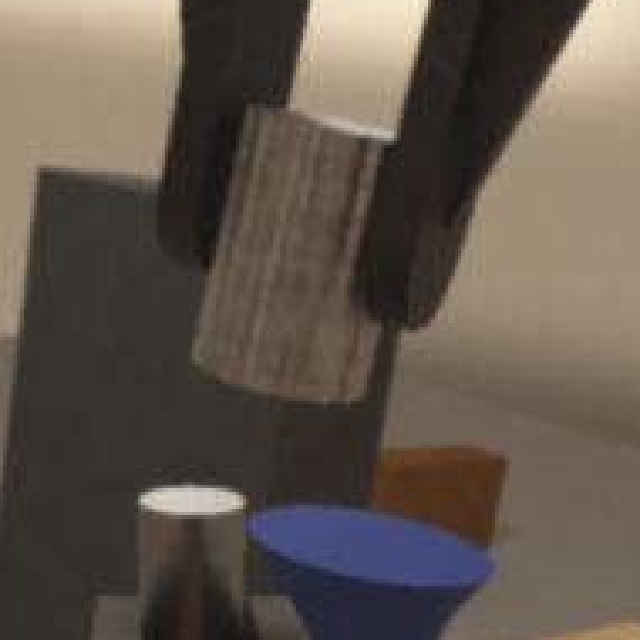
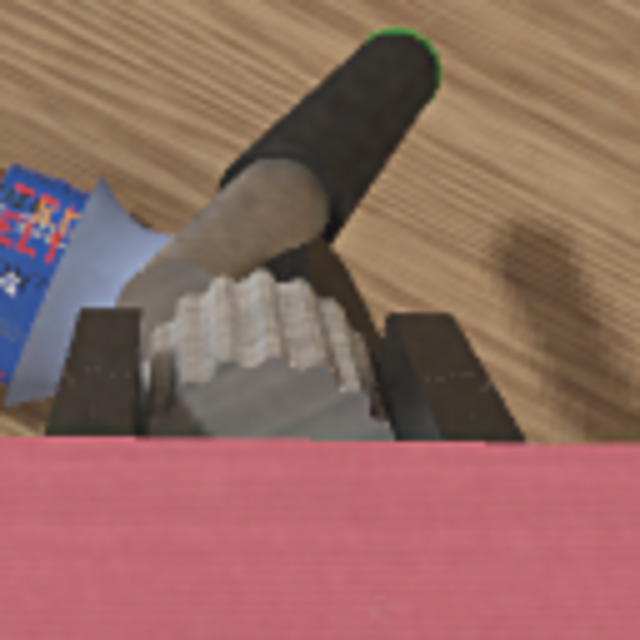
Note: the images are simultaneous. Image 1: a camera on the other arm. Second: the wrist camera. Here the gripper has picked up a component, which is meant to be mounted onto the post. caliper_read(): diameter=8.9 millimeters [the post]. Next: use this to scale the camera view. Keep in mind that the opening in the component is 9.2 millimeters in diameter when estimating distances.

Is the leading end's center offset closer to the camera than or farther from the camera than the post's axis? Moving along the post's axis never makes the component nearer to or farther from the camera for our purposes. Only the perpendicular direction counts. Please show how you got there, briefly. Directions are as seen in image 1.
Image 1: leading end at (277, 375), post at (192, 500)
Image 2: leading end at (256, 383), post at (175, 324)
Let g be the gap along the axis, d the offset away from image 1's camera, and s the offset to the right in image 1
s ≈ 6.9 mm
In image 1 it looks 10.3 mm out along the axis: 0.97 g + 0.25 d - 0.01 s = 10.3
In image 2 it looks 6.2 mm across the axis (right is positive): -0.87 d + 0.49 s = 6.2
Solving: g = 11.5 mm, d = -3.2 mm
Final answer: Closer
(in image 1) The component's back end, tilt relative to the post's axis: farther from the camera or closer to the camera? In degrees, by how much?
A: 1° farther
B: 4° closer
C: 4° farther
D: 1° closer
B
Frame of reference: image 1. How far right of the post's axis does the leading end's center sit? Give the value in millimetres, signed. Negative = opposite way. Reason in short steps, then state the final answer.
Leading end at (277, 375), post at (192, 500)
Gap along the axis ≈ 11.6 mm
Pushed straight on, it lands at (274, 511)
Its miss has a component of 82.0 px right
Scale that way ≈ 11.85 px/mm
Offset = 82.0 / 11.85 = 6.9 mm
Final answer: +6.9
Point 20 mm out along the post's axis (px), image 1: (194, 266)
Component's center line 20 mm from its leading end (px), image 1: (333, 130)
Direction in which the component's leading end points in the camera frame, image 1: [-0.19, 0.94, 0.29]
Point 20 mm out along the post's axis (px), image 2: (104, 406)
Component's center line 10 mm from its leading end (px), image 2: (261, 429)
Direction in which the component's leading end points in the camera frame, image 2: [-0.03, -0.13, 0.99]
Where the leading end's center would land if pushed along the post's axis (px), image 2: (286, 337)
